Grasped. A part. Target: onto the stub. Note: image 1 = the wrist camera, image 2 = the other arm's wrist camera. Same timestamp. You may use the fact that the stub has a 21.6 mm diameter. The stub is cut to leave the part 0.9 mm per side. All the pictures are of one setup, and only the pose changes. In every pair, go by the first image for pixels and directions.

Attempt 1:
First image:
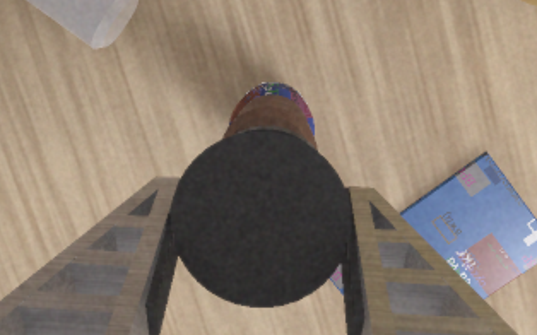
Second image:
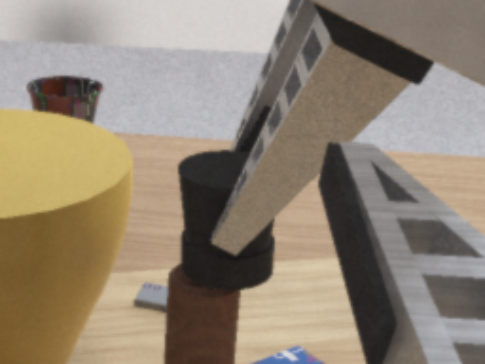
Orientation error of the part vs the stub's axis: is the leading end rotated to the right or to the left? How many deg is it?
right, 1°
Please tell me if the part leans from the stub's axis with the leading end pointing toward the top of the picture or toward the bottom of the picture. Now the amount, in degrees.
down, 2°
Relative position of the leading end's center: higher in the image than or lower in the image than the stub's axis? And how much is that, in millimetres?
lower, 6.1 mm
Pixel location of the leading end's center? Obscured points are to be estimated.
[266, 188]
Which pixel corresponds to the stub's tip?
[268, 157]
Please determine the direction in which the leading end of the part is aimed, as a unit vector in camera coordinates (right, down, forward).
[0.07, -0.16, 0.98]

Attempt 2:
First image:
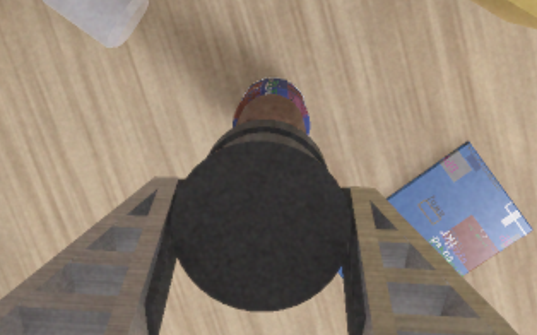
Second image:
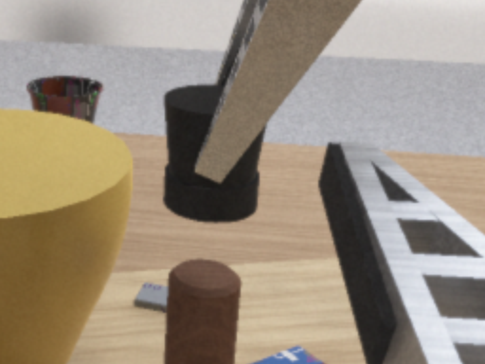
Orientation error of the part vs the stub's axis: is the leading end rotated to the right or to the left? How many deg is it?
0°
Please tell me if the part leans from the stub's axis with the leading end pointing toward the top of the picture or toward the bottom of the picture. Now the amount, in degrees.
0°
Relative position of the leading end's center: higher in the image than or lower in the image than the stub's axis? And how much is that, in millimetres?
0.0 mm
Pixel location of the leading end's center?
[265, 181]
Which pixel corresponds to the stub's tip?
[267, 159]
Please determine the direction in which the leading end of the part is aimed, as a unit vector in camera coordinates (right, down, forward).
[0.06, -0.25, 0.97]
